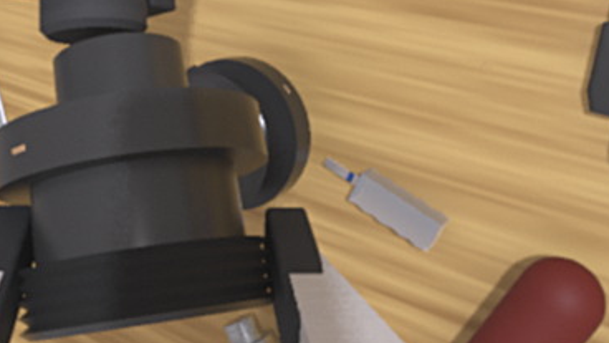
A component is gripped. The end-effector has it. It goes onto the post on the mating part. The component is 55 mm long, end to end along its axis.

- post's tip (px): (94, 36)
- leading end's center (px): (117, 55)
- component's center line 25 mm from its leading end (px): (131, 169)
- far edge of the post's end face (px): (94, 45)
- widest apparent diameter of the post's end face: 94 px
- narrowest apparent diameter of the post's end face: 19 px
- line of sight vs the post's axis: 78°
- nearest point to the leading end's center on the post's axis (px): (94, 56)
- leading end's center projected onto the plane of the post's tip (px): (116, 35)
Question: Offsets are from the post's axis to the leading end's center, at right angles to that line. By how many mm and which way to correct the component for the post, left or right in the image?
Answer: 5.0 mm left
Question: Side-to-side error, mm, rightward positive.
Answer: 5.0 mm
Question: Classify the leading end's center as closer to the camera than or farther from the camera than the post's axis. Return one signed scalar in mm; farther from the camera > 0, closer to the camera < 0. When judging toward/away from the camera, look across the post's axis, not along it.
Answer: -0.7
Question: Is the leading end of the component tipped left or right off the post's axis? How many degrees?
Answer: 5° left
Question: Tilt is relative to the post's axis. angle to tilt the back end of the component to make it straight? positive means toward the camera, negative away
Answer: -8°
